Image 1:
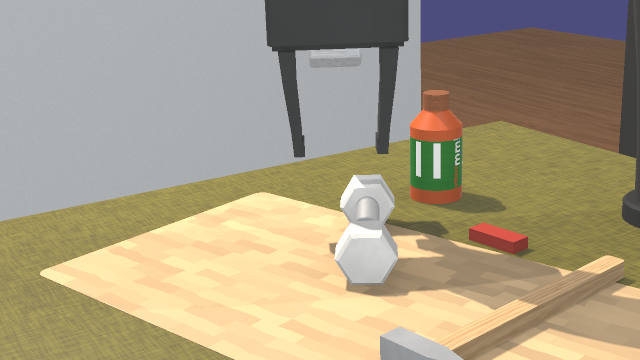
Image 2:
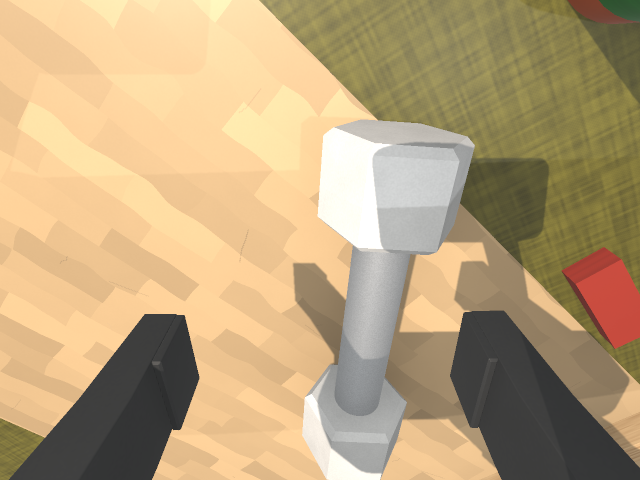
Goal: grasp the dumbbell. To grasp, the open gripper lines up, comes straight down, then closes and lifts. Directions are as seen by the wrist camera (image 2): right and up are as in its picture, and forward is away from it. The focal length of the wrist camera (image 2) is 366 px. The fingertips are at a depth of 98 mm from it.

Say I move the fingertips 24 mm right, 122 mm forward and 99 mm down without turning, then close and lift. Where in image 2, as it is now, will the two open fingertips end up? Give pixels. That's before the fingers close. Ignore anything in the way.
(303, 452) and (420, 452)

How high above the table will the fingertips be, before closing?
23 mm

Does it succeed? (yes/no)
no

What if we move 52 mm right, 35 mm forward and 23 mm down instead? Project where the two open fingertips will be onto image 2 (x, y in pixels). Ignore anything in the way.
(369, 382) and (562, 380)

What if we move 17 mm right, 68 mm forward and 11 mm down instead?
(282, 327) and (437, 326)

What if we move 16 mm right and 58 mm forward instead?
(278, 307) and (442, 305)

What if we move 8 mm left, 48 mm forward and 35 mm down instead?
(214, 398) and (390, 397)

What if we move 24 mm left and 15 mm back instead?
(66, 366) and (375, 363)
